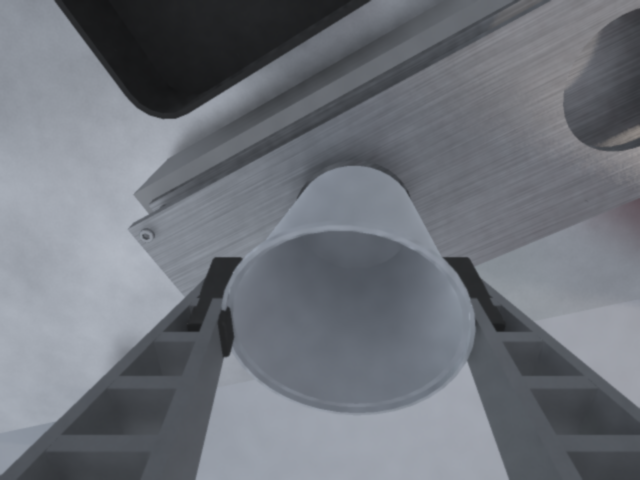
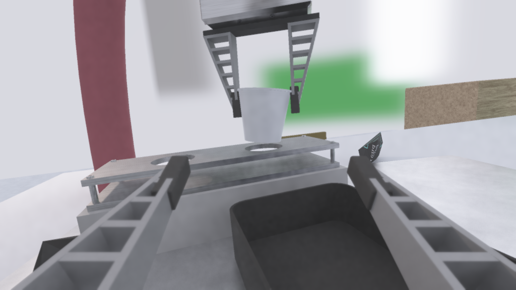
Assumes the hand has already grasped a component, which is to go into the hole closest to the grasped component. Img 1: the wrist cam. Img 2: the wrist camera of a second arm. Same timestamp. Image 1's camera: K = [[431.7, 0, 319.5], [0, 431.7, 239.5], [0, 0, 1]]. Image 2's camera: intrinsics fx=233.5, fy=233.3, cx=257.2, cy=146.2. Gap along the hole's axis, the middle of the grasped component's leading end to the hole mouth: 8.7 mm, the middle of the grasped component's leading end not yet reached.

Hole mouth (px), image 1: (353, 217)
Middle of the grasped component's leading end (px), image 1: (354, 221)
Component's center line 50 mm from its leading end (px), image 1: (346, 312)
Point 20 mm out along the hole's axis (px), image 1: (356, 243)
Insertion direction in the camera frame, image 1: [0.00, -0.48, 0.88]
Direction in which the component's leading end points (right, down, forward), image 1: [0.11, -0.52, 0.84]
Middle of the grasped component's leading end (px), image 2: (262, 140)
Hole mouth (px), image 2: (263, 147)
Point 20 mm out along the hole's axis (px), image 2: (262, 130)
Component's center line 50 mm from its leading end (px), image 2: (264, 97)
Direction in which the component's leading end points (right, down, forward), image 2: [-0.04, 0.99, 0.15]
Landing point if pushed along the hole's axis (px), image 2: (263, 147)
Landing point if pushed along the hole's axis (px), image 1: (352, 211)

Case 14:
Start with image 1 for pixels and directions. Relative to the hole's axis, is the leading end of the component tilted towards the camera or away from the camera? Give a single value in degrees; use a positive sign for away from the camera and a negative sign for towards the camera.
-2

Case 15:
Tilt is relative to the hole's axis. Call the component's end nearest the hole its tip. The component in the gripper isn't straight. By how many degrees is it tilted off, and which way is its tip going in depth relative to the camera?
2°, tip toward the camera

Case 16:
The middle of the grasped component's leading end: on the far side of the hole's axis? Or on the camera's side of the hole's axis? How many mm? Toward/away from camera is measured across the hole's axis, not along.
Camera's side, 2.8 mm

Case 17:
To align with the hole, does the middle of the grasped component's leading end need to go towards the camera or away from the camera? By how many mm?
Away, 2.8 mm
